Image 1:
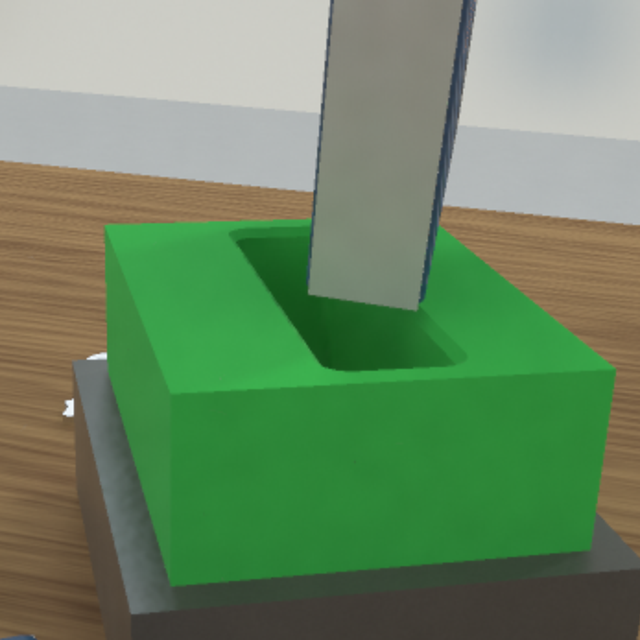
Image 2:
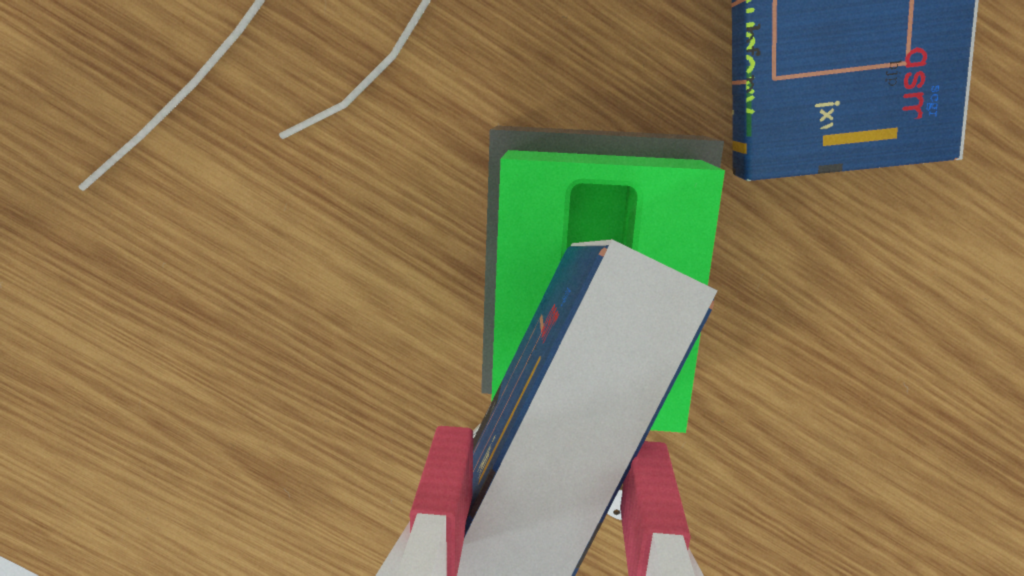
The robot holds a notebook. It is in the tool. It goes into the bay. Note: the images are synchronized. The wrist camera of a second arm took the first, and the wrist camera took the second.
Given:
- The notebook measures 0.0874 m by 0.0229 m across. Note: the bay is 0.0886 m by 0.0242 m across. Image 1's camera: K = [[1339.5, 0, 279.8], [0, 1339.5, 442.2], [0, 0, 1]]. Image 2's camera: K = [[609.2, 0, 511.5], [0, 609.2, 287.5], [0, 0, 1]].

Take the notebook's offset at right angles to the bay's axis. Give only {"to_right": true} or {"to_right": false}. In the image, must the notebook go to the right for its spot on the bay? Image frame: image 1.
{"to_right": false}
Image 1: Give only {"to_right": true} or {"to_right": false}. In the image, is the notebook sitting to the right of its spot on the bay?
{"to_right": true}
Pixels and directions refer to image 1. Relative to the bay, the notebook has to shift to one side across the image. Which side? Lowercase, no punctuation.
left
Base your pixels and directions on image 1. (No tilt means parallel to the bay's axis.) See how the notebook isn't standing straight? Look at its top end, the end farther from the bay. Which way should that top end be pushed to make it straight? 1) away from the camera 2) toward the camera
1
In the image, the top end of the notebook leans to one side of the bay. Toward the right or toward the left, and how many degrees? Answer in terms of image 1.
Toward the right, 3°
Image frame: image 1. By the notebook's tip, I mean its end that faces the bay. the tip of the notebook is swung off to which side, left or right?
left
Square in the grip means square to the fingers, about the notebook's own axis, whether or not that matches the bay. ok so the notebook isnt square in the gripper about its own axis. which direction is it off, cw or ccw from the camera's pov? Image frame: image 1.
cw
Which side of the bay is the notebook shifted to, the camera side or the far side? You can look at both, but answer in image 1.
The far side, 24.3 mm.
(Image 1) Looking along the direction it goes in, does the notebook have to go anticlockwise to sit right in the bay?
Yes
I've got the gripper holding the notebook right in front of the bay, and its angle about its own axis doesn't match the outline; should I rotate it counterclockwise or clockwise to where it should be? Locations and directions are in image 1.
Rotate it 23° counterclockwise.
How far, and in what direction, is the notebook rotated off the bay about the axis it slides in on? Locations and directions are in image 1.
23 degrees clockwise
